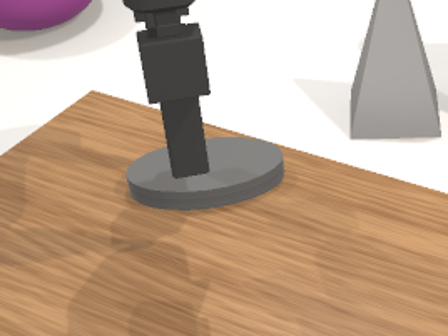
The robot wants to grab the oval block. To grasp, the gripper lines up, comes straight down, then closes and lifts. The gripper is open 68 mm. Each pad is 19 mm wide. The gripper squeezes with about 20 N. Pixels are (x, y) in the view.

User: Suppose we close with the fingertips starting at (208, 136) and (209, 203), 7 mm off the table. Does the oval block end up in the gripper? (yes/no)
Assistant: yes
